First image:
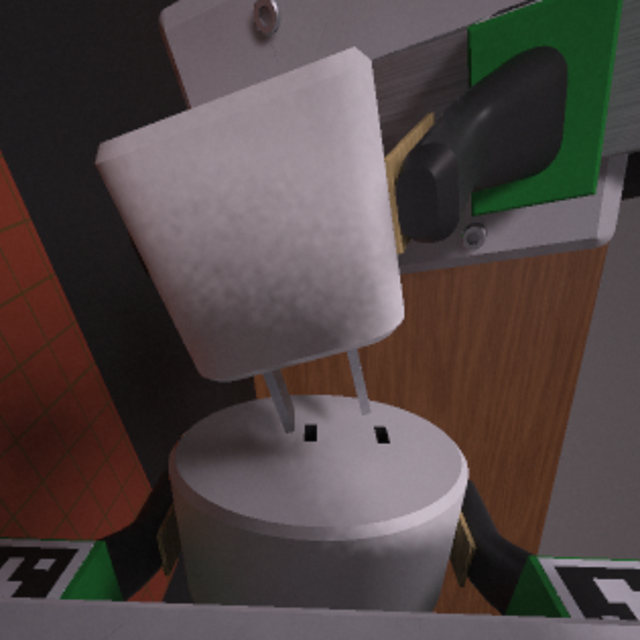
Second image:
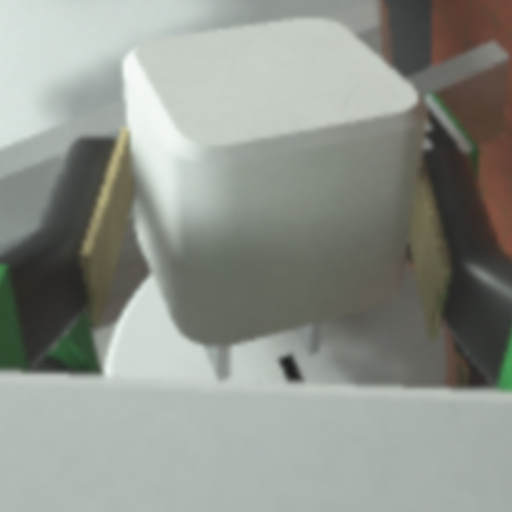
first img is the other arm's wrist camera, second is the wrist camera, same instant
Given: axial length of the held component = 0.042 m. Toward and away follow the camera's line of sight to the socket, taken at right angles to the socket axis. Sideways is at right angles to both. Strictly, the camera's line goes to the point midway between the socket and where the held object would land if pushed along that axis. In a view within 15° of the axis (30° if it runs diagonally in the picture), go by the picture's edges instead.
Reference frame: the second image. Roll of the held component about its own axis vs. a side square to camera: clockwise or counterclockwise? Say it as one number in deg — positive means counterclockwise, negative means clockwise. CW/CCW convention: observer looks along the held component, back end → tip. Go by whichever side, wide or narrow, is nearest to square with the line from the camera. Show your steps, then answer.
Across its tip, its midline runs from (210, 365) to (309, 337)
Square to the camera, that would run from (208, 349) to (314, 353)
So it's rolled about 23° counterclockwise
So: +23
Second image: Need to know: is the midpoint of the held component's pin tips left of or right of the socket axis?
Right
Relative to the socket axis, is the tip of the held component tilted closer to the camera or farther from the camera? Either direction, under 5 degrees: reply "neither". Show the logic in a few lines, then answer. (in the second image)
Tip at (261, 351)
30 mm back along its center line: (267, 165)
If it were straight, that would be at (212, 225)
The difference has a component of 44.2 px farther from the camera
At about 7.25 px/mm, that's 44.2 / 7.25 = 6.1 mm
Its back end leans asin(6.1 / 30) = 12° that way, so its tip points closer to the camera
So: Closer
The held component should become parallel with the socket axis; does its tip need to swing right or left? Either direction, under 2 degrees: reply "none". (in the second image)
Right
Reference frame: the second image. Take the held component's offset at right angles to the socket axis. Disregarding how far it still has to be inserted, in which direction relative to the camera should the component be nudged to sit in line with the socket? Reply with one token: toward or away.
toward
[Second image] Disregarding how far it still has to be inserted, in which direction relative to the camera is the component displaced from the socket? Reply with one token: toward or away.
away
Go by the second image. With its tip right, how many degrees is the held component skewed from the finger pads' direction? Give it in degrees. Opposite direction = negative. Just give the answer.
0
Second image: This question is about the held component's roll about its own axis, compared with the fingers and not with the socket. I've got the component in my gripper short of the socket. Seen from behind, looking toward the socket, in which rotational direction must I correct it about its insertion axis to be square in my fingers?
Clockwise
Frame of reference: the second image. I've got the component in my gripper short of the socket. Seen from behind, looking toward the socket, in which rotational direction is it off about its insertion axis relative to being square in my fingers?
Counter-clockwise
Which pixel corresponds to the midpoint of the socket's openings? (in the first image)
(346, 433)
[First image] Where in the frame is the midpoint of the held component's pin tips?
(327, 413)
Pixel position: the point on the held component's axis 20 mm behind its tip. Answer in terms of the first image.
(292, 296)
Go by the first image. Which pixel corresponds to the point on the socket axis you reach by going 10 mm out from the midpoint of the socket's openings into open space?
(350, 379)
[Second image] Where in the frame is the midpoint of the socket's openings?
(251, 396)
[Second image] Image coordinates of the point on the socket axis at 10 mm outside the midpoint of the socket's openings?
(236, 365)
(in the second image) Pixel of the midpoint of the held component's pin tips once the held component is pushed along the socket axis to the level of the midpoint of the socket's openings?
(267, 367)
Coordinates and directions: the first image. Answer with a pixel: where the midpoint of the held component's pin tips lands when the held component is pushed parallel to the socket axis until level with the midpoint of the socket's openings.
(326, 440)
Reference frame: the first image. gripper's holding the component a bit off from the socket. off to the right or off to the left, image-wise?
to the left
